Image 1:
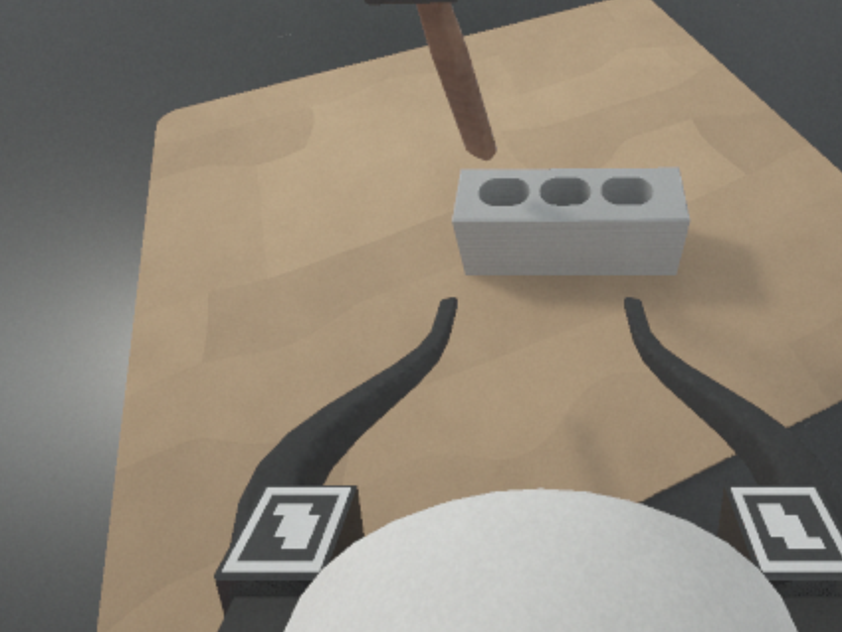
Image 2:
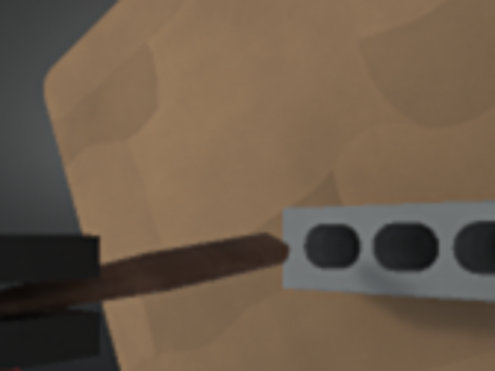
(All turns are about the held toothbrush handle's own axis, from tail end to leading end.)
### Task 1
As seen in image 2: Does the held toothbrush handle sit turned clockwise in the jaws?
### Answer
Yes
